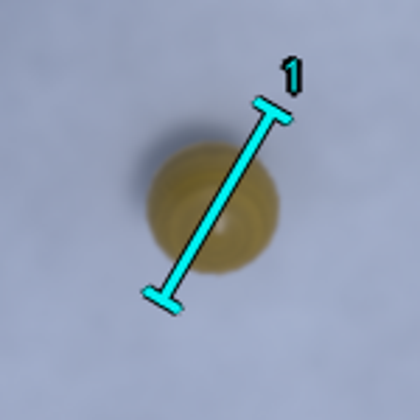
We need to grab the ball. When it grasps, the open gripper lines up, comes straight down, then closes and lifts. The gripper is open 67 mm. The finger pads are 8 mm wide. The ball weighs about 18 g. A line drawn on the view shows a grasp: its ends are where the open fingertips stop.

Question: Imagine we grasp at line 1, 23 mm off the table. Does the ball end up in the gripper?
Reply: Yes.
